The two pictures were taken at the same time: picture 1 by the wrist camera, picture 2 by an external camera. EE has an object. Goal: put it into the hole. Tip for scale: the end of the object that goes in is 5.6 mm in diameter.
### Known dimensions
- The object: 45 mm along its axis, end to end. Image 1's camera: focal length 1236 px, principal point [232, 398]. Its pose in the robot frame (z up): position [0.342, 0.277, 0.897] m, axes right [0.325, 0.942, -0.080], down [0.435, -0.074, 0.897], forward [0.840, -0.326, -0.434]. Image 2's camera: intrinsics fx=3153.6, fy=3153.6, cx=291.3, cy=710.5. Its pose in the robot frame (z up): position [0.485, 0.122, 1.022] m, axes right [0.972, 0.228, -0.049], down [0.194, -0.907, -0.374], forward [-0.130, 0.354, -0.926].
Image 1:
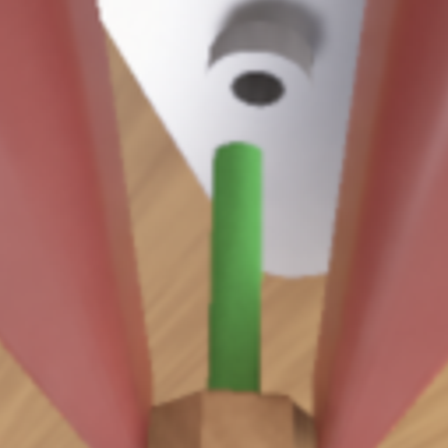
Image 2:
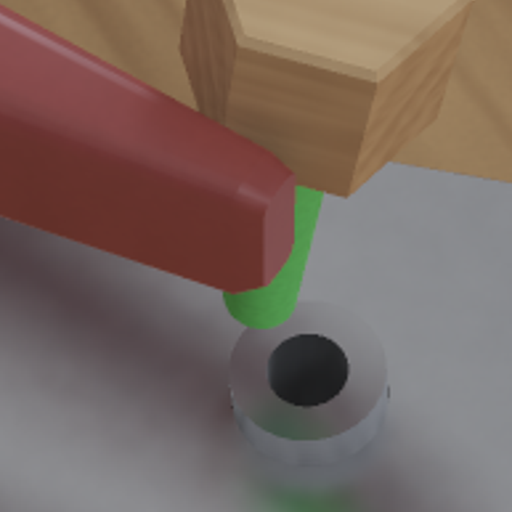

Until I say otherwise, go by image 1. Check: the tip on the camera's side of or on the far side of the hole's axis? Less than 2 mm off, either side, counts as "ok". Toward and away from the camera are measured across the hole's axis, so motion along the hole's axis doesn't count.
camera's side

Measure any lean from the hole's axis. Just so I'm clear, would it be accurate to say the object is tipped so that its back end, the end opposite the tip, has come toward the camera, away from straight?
No
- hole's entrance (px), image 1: [257, 88]
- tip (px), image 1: [237, 153]
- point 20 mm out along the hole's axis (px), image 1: [244, 232]
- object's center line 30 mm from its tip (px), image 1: [233, 414]
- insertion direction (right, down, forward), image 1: [0.08, -0.90, 0.43]
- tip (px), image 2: [259, 295]
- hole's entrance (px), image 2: [307, 370]
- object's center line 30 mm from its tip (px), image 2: [307, 85]
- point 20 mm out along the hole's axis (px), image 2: [295, 240]
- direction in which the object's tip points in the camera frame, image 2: [-0.12, 0.34, 0.93]
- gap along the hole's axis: 12 mm
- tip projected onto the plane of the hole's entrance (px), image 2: [268, 368]
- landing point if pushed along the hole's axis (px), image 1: [245, 72]

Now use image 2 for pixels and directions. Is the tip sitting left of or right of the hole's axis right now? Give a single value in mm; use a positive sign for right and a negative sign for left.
-3

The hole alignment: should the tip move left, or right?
right

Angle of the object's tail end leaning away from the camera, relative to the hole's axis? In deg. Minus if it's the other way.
-3

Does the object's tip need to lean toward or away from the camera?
It needs to lean toward the camera.

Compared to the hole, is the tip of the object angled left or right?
Left.

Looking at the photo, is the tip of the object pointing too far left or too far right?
It's pointing too far left.
